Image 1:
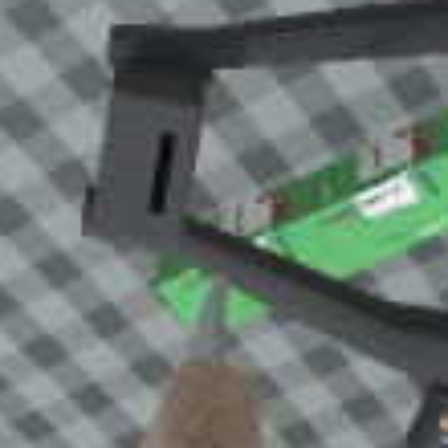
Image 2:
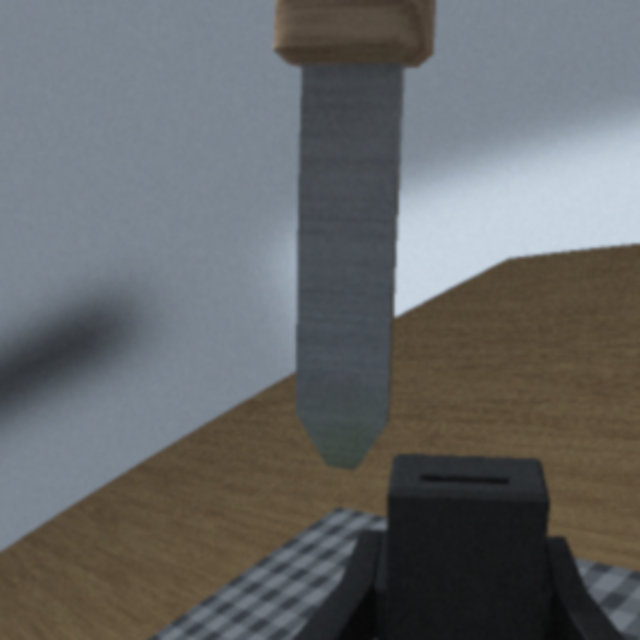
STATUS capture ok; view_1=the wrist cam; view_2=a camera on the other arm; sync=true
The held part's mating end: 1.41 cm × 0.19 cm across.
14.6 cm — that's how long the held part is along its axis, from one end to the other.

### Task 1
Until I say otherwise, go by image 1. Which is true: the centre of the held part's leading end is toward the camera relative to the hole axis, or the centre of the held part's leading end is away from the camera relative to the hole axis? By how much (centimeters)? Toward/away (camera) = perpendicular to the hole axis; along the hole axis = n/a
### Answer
Away, 2.1 cm
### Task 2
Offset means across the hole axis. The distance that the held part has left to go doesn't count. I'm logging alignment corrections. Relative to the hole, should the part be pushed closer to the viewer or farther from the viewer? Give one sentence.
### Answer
It should be pushed closer to the viewer.
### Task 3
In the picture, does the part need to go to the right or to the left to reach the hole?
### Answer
It needs to go to the left.
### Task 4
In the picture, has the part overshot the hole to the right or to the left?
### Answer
It has overshot to the right.
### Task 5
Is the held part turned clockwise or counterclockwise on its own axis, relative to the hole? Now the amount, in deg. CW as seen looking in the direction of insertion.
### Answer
Clockwise, 11°
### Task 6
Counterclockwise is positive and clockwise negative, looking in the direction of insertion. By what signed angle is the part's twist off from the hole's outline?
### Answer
-11°
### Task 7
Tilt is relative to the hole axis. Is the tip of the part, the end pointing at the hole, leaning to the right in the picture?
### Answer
Yes
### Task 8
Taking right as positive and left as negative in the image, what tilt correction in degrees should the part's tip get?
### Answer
-2°
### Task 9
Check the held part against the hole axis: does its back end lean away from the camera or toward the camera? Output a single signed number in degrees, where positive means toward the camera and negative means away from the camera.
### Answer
+2
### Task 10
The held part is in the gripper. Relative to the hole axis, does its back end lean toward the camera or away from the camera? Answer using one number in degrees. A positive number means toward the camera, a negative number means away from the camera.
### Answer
+2
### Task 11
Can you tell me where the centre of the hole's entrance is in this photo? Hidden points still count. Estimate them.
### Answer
(162, 174)
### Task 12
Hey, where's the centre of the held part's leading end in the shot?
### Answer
(208, 297)
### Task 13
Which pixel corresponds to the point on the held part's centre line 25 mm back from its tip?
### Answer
(205, 344)
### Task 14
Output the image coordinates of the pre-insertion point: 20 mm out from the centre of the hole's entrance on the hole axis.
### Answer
(162, 205)
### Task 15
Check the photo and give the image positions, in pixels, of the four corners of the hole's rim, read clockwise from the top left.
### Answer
(162, 132), (177, 134), (163, 215), (148, 212)
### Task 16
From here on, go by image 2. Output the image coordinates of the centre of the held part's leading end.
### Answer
(342, 467)
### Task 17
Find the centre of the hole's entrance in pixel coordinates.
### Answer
(465, 478)
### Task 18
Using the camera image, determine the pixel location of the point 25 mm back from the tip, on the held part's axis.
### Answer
(345, 304)
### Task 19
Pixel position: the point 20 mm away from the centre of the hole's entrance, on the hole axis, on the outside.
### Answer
(470, 363)
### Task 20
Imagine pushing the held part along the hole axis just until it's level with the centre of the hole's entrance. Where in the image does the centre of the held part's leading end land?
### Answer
(342, 504)
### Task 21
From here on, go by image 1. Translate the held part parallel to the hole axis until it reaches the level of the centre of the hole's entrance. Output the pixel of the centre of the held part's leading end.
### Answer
(207, 285)
